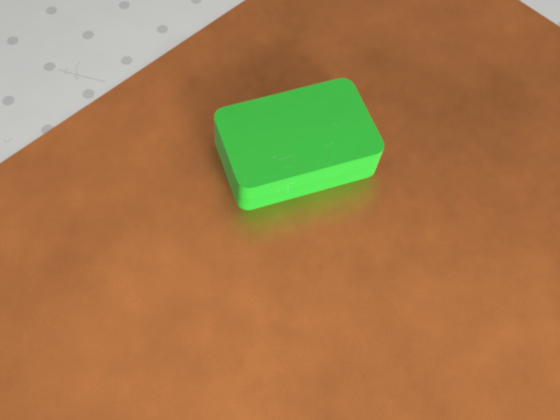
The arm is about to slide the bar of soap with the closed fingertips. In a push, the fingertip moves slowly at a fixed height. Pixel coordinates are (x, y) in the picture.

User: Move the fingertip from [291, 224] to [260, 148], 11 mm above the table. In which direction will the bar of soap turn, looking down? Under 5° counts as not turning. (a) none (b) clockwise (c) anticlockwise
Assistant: b
